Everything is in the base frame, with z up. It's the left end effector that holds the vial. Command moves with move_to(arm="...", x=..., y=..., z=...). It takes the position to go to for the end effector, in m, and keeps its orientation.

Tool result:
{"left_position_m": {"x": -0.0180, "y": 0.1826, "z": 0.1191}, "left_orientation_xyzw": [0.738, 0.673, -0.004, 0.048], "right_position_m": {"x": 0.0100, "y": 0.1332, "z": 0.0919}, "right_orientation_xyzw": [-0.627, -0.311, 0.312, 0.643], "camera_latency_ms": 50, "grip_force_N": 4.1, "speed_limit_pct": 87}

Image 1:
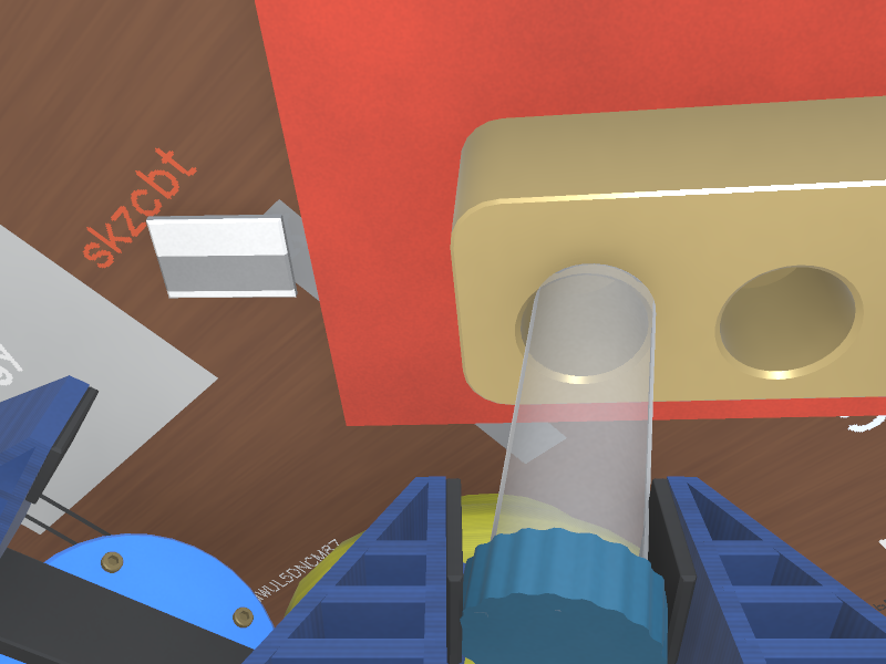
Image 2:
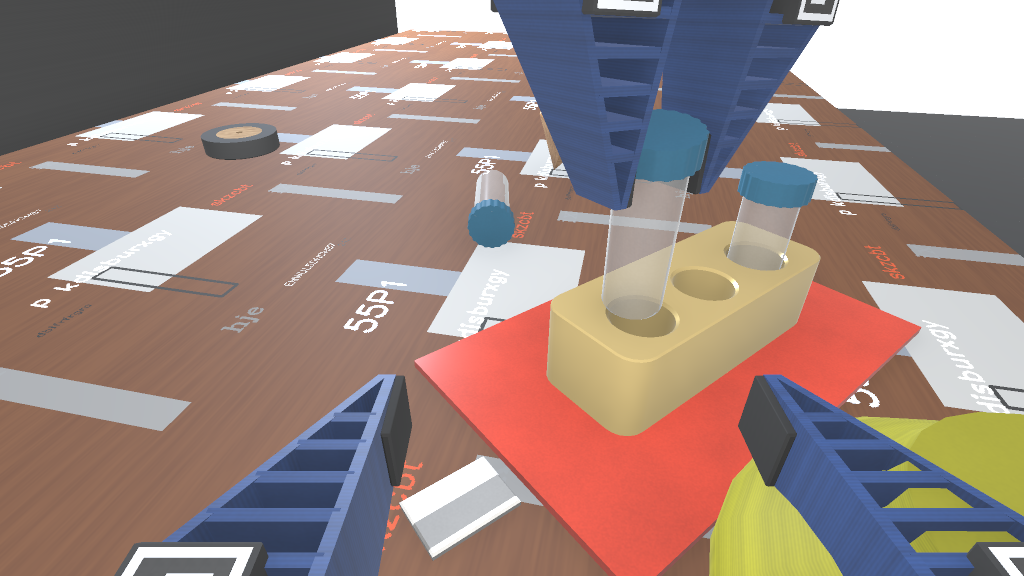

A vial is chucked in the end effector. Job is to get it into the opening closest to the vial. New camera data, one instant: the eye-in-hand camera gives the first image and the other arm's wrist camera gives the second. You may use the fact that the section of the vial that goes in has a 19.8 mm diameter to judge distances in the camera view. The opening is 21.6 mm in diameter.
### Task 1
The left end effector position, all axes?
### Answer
{"x": -0.0180, "y": 0.1826, "z": 0.1191}
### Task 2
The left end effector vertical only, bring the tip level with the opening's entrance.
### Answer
move_to(arm="left", x=-0.0180, y=0.1826, z=0.1175)
